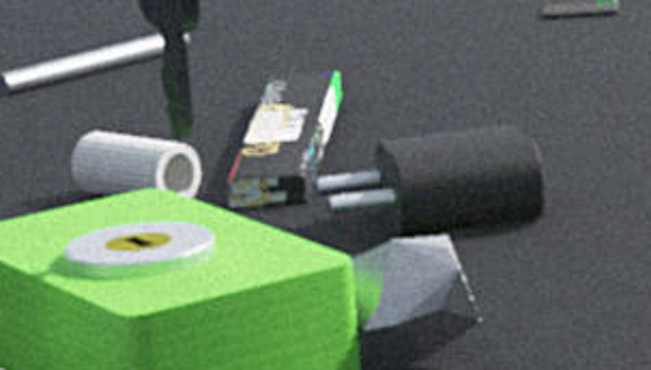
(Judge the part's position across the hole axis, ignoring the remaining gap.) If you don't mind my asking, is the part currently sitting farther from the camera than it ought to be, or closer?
farther

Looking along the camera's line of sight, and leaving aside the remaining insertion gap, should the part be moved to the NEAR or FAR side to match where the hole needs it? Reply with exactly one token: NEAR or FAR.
NEAR

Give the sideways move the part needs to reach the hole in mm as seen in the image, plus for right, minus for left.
-10.8 mm
